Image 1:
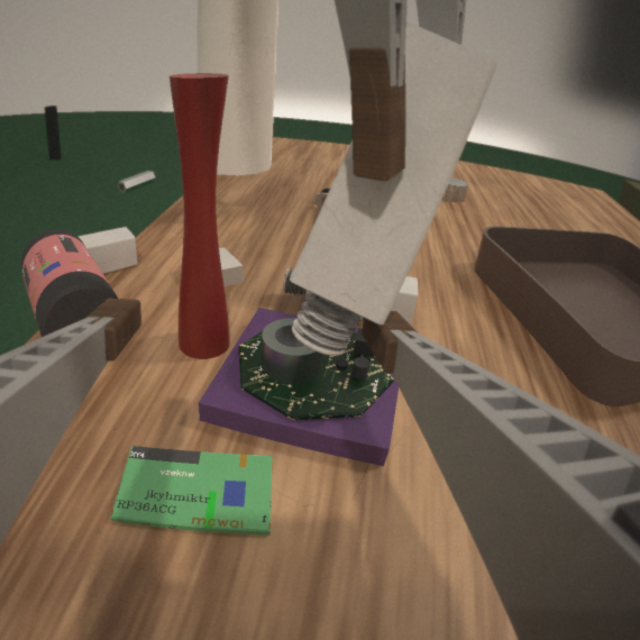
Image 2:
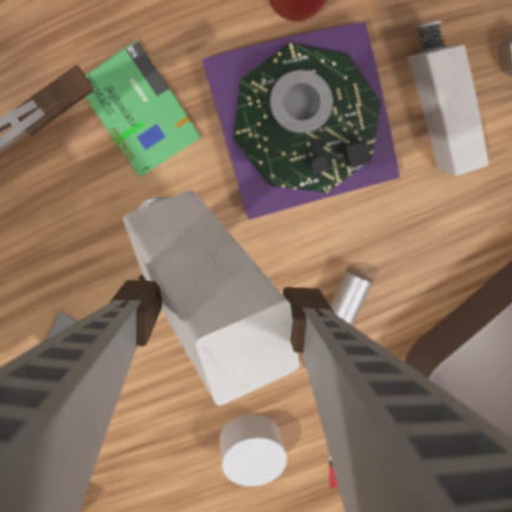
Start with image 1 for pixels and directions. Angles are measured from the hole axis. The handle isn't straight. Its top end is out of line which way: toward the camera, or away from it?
away

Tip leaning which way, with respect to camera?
Toward the camera.

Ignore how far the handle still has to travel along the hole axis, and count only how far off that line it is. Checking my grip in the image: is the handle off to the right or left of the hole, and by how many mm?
Right, 8.1 mm

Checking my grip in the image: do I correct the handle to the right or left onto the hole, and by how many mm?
Left, 8.1 mm

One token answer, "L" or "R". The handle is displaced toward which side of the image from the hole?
R

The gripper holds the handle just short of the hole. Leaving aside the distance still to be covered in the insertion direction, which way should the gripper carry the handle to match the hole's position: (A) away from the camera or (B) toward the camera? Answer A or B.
A

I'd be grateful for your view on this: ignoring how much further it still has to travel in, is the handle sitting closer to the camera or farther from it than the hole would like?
closer

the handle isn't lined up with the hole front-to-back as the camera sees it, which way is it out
forward, toward the camera

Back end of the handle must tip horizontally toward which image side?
Left

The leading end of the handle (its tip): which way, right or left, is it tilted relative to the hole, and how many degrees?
Left, 18°
